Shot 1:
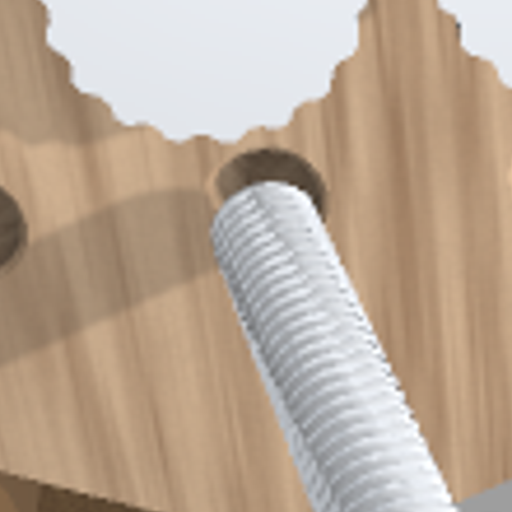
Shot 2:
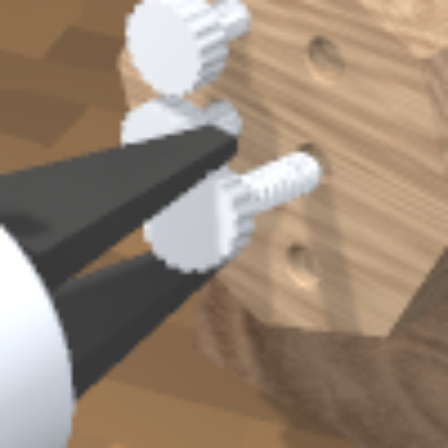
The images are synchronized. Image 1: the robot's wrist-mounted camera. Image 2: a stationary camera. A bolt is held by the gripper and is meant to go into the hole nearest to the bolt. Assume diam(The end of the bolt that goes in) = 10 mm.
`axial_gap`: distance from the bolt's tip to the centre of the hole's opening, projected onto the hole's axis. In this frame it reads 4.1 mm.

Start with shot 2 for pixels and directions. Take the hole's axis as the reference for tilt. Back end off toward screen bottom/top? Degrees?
Toward screen top, 3°
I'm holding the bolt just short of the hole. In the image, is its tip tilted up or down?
Down
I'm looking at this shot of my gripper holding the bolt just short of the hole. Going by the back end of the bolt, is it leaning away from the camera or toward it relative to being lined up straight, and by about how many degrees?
Toward the camera, 20°
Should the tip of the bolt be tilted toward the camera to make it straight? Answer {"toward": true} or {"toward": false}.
{"toward": true}
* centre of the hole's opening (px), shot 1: (265, 203)
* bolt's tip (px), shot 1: (262, 224)
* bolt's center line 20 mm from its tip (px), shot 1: (324, 370)
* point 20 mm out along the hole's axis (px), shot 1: (253, 312)
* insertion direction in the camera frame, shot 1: [0.04, -0.41, 0.91]
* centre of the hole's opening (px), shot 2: (313, 166)
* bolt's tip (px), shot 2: (302, 172)
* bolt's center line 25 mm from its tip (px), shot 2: (254, 192)
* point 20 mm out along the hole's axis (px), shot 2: (256, 196)
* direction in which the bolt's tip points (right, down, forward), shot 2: [0.60, -0.19, 0.78]
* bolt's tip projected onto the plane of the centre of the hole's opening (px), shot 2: (313, 166)
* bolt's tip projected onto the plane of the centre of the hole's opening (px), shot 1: (264, 204)
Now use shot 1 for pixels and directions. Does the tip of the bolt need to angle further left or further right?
Further right
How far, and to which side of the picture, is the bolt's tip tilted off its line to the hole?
18° to the left
